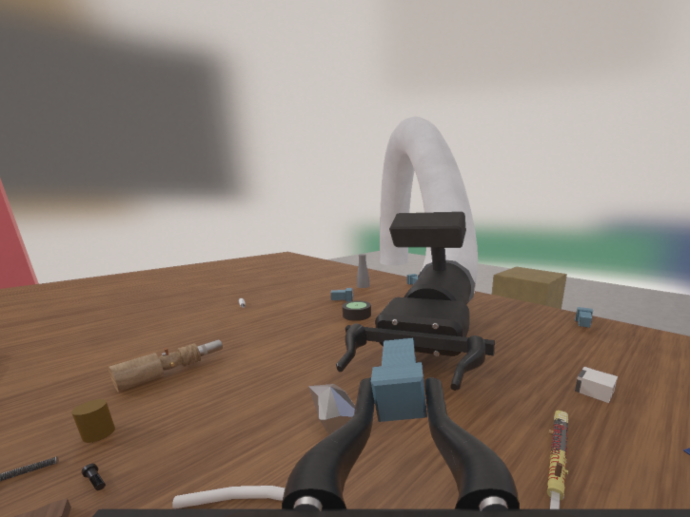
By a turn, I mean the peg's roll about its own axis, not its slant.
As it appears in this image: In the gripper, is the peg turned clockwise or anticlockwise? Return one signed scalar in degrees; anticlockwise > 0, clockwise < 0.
7
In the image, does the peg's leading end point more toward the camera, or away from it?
away
